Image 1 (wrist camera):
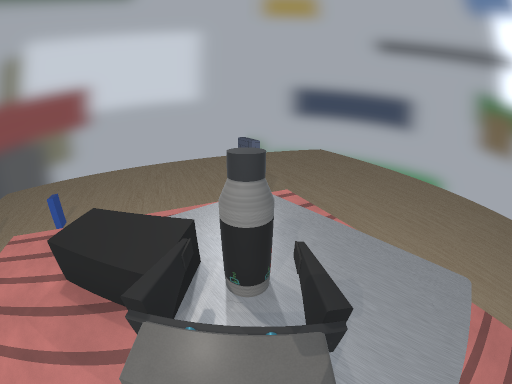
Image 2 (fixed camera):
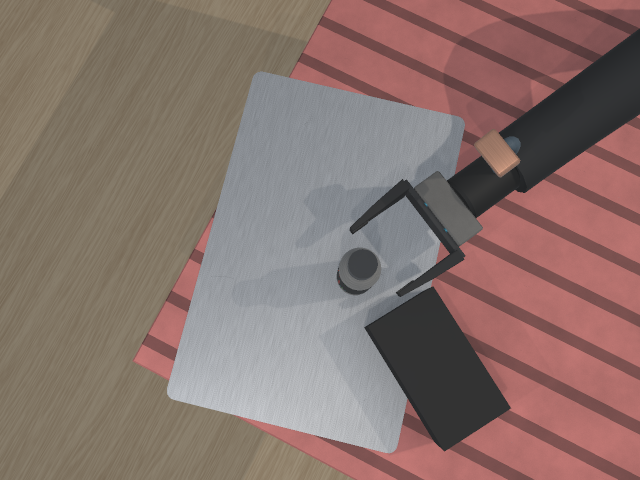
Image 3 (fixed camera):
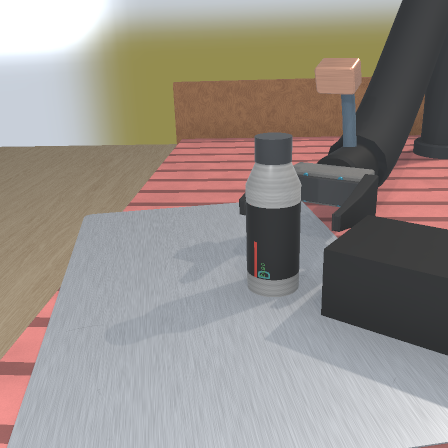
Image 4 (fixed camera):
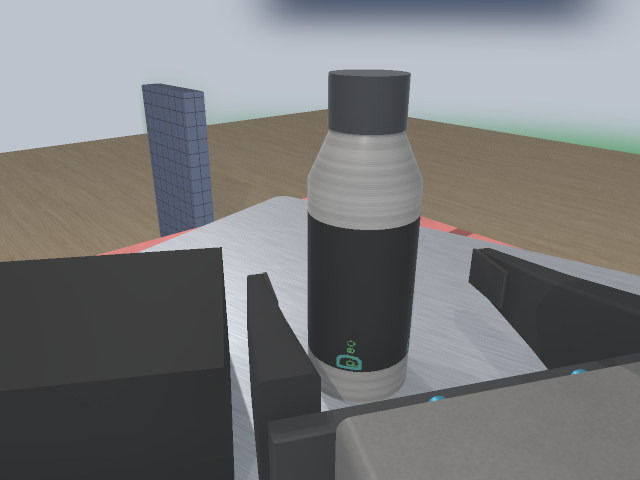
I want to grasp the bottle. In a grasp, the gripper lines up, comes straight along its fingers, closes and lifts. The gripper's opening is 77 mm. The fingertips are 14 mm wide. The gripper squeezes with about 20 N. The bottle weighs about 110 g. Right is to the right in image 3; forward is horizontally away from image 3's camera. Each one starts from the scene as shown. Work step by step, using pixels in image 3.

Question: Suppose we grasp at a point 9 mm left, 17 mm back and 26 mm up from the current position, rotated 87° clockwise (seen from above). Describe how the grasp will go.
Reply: Open fingertips: [257, 206] and [296, 178]
Their height above the table: 81 mm
Way in: clear.
The fingers overlap it by 17 mm from their tips.
Width at the pads: 40 mm
Once gripped, the pads press on it about 15° from head-on.
Weight: about 110 g
Center of mass: [273, 223]
The pads can hold that.
Answer: It's held firmly, and lifts cleanly.

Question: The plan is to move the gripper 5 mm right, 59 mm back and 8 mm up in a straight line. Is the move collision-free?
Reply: Path of the gripper's tip: [286, 215] to [303, 232]
Height above the table: 55 mm to 63 mm
After 10 mm, a finger hits the box at [365, 217].
Answer: No

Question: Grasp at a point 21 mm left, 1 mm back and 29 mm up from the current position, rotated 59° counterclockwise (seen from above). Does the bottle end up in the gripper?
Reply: Open fingertips: [217, 189] and [300, 174]
Their height above the table: 84 mm
Way in: clear.
The fingers overlap it by 4 mm from their tips.
They meet a corner or a slope.
That's too steep for friction to hold.
Answer: No.

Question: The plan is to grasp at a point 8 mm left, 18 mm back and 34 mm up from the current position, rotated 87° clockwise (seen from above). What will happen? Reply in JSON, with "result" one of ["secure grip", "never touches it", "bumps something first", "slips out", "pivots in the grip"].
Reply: Open fingertips: [257, 195] and [296, 169]
Their height above the table: 89 mm
Way in: clear.
The fingers overlap it by 16 mm from their tips.
Width at the pads: 40 mm
Once gripped, the pads press on it about 15° from head-on.
Weight: about 110 g
Center of mass: [273, 223]
The pads can hold that.
Answer: {"result": "secure grip"}

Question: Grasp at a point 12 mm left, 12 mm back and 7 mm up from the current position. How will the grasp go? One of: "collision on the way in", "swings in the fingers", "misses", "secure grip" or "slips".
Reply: Open fingertips: [231, 205] and [318, 220]
Their height above the table: 62 mm
Way in: clear.
The fingers overlap it by 18 mm from their tips.
Width at the pads: 41 mm
Once gripped, the pads press on it about 10° from head-on.
Weight: about 110 g
Center of mass: [273, 223]
The pads can hold that.
Answer: secure grip
